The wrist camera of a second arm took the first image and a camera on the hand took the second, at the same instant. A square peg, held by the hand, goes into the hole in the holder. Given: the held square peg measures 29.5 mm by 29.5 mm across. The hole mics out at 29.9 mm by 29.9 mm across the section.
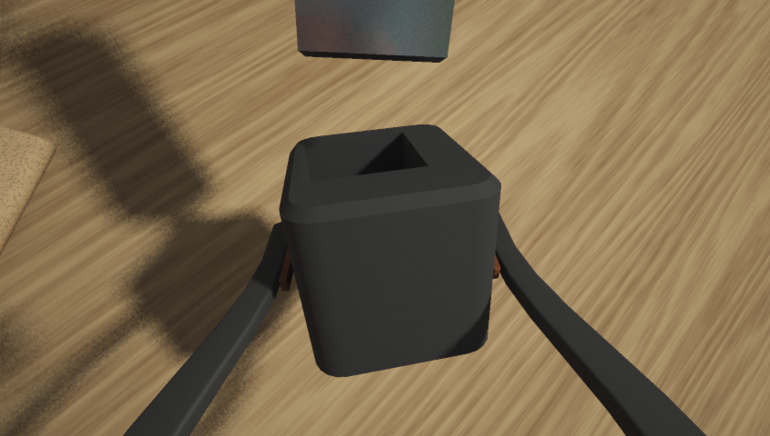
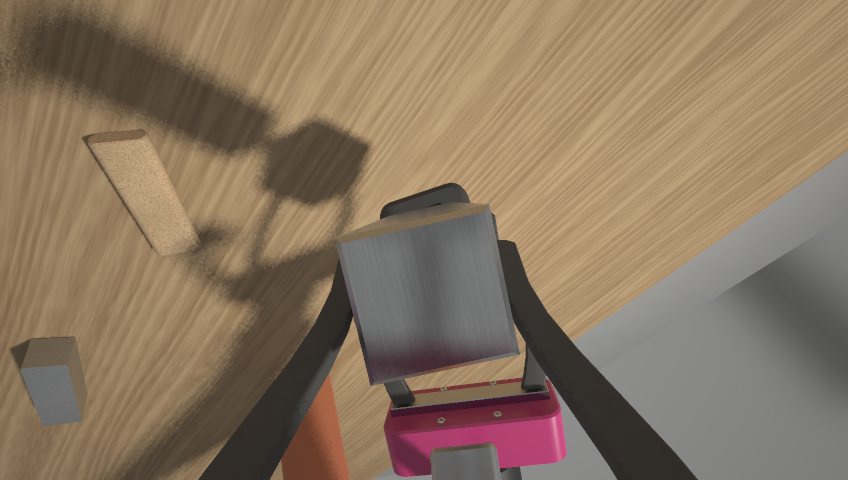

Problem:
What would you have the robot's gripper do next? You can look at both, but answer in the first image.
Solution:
Swing the square peg's tail end 7 degrees left and 2 degrees to the far side, pivoting on its tip. Roll it 6 degrees counterclockwise, as seen from its tail end. Move the square peg 5.5 mm left. Then guide it straight in.

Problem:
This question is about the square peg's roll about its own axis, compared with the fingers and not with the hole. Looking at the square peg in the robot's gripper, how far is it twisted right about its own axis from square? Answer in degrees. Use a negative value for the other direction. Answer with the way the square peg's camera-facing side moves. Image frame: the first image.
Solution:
+10
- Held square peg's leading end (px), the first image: [371, 51]
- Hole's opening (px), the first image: [358, 153]
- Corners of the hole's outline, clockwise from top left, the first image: [303, 143], [402, 131], [428, 166], [300, 182]
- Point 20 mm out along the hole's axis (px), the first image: [350, 73]
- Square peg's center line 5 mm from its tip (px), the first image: [371, 27]
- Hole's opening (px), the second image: [422, 237]
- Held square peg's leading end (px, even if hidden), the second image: [426, 239]
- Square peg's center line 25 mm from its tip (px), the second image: [426, 245]
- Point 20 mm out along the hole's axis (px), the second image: [416, 241]
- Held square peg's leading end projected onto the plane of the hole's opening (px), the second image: [432, 236]
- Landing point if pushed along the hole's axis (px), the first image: [379, 151]
